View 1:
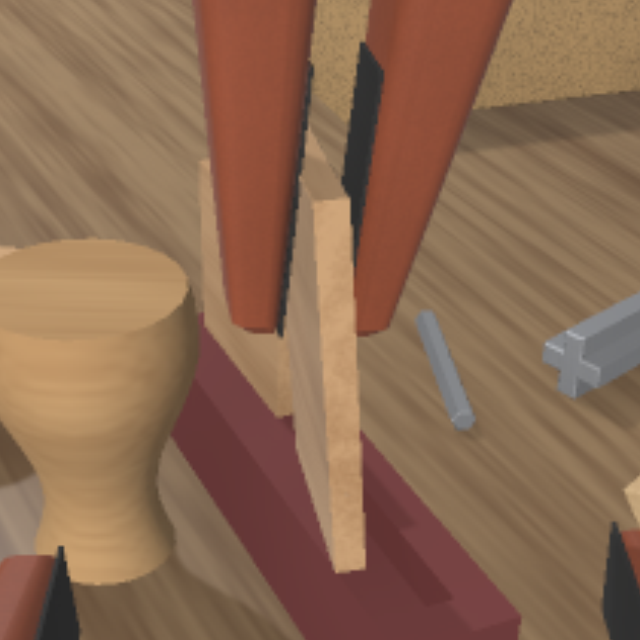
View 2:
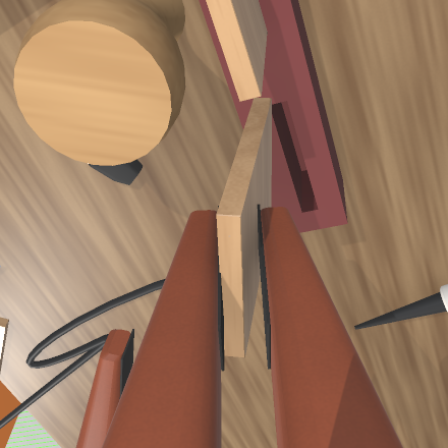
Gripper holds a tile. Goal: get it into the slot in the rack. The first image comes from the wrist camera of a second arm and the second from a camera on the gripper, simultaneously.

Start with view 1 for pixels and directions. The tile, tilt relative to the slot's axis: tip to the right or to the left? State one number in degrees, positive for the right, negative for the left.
5.1
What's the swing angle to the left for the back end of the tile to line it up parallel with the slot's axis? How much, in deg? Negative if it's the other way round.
-5.1
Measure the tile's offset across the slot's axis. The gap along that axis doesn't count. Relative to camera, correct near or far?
Near
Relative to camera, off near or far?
Far
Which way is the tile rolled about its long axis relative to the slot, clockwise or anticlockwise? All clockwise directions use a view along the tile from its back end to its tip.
clockwise
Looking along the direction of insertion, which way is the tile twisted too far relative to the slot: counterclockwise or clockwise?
clockwise
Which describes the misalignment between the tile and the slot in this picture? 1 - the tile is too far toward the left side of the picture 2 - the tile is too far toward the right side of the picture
1
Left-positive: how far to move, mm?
-11.0 mm
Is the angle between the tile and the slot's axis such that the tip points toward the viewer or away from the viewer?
toward
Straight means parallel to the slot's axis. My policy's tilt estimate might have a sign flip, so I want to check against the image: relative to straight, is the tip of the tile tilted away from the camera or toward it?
The tip is tilted toward the camera.
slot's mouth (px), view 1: [384, 532]
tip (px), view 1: [328, 505]
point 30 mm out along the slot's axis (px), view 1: [394, 401]
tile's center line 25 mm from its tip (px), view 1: [321, 390]
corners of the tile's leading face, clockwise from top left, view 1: [296, 450], [323, 446], [365, 569], [335, 573]
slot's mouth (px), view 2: [295, 160]
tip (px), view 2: [263, 160]
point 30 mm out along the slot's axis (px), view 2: [295, 214]
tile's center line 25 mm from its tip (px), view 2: [253, 199]
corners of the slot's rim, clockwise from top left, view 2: [269, 105], [287, 100], [318, 209], [302, 212]
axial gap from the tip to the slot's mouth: 5.3 mm
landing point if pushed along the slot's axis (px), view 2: [263, 152]
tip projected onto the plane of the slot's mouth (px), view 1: [327, 527]
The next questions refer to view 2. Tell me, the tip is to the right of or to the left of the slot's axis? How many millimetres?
left, 10.6 mm
